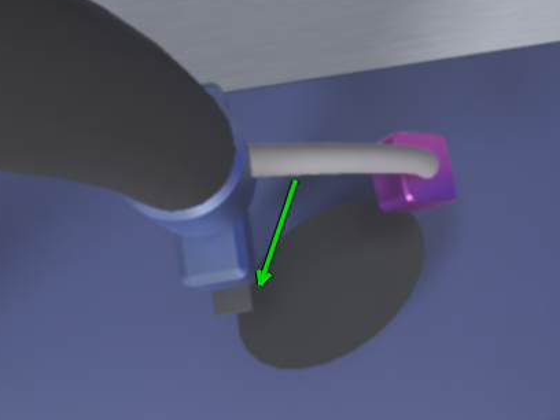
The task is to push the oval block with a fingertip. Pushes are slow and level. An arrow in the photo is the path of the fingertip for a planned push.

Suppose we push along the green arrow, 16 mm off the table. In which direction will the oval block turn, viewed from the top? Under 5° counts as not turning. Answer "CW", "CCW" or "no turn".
CCW
